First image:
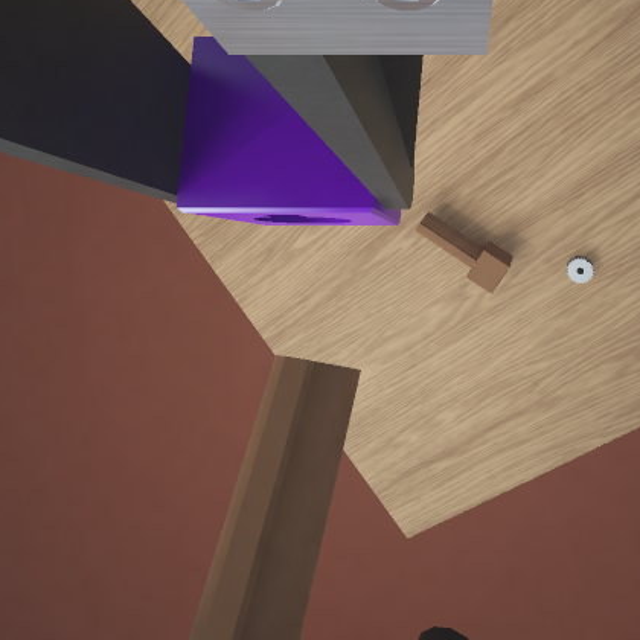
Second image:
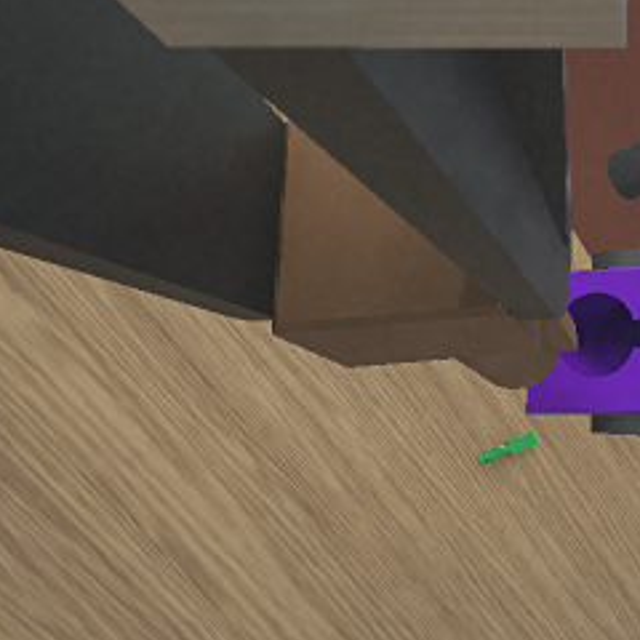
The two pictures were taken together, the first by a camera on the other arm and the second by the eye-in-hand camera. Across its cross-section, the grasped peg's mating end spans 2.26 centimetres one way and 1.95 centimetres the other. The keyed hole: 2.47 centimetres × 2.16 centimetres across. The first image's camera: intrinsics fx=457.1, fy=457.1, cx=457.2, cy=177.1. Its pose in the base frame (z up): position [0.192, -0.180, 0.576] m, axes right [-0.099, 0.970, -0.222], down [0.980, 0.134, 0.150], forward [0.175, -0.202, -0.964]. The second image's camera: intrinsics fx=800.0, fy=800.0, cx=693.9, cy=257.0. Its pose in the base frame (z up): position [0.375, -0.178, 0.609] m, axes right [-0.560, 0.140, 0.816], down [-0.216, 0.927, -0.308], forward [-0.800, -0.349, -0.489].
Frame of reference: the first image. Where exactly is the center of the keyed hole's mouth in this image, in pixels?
(304, 220)
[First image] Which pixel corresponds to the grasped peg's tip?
(319, 362)
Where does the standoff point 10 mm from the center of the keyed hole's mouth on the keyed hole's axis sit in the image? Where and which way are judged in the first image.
(301, 264)
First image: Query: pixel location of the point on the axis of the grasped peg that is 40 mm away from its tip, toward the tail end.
(260, 584)
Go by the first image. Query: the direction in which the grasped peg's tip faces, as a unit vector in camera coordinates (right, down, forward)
[0.15, -0.89, 0.43]
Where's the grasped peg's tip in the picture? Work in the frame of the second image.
(516, 343)
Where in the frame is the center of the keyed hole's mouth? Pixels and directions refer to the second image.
(595, 334)
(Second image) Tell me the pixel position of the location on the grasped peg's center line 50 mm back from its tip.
(455, 279)
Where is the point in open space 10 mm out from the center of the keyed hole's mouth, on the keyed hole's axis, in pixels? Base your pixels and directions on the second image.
(580, 332)
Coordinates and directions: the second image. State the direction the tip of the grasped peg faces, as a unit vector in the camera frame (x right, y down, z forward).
[-0.02, 0.30, 0.95]
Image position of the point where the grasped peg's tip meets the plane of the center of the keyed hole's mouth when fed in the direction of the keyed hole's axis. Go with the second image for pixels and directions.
(575, 348)
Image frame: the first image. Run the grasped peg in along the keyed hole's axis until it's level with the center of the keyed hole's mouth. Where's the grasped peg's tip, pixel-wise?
(325, 222)
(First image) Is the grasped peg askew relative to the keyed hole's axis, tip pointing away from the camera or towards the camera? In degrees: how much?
away, 13 degrees
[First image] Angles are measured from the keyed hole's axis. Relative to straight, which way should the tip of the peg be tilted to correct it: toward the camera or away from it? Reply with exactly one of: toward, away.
toward
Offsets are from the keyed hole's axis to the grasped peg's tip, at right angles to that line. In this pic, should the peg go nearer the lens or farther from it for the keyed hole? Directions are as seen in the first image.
Nearer
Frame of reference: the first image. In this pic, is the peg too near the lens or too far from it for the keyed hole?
Too far
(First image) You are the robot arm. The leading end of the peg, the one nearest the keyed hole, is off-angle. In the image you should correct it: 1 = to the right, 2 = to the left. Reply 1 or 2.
2
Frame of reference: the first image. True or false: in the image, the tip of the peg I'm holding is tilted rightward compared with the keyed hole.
True
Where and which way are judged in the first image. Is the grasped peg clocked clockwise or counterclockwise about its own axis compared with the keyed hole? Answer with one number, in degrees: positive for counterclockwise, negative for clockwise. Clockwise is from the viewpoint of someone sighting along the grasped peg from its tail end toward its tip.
6
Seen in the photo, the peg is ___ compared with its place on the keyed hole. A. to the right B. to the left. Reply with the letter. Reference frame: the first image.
A
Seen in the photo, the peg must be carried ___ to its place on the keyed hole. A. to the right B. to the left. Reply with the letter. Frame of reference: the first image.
B
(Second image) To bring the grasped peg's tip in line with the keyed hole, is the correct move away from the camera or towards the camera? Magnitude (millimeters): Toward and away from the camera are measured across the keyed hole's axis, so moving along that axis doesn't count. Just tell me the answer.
towards, 4.9 mm
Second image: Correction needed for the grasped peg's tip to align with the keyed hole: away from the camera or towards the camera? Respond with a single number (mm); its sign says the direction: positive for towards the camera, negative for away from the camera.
4.9
